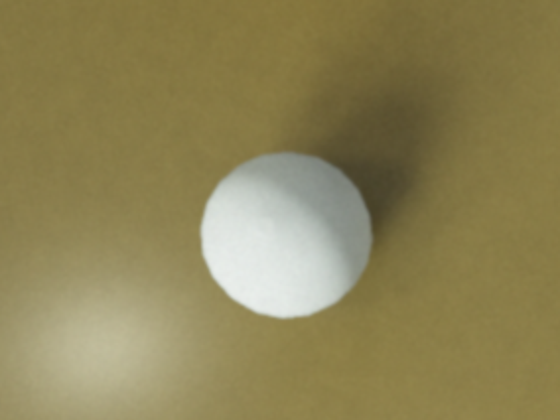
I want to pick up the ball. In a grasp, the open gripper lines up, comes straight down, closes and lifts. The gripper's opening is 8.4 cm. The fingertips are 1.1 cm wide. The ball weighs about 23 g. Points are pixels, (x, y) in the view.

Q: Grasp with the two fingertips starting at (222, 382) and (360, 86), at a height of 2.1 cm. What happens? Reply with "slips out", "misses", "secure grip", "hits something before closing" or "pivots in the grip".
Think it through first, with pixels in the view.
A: Way in: clear.
The fingers overlap it by 2.1 cm from their tips.
Width at the pads: 4.1 cm
Once gripped, the pads press on it about 10° from head-on.
Weight: about 23 g
Center of mass: (289, 234), 0.1 cm horizontally from the middle of where it's gripped
The pads can hold that.
Answer: secure grip
